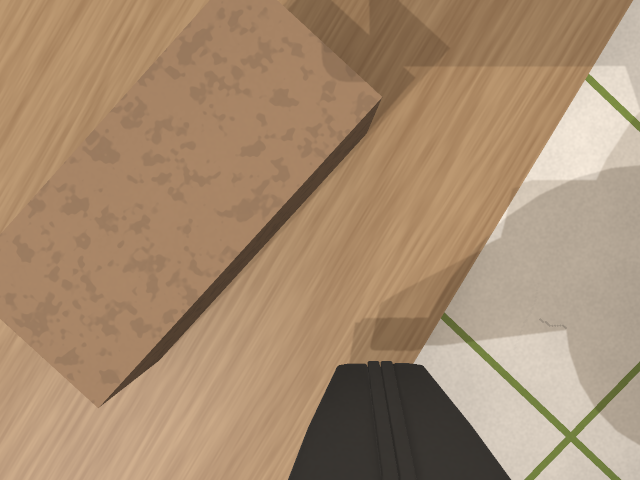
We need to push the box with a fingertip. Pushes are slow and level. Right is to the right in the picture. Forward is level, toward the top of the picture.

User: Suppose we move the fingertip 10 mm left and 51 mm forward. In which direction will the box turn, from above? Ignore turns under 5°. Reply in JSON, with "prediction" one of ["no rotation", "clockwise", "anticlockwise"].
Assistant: {"prediction": "anticlockwise"}
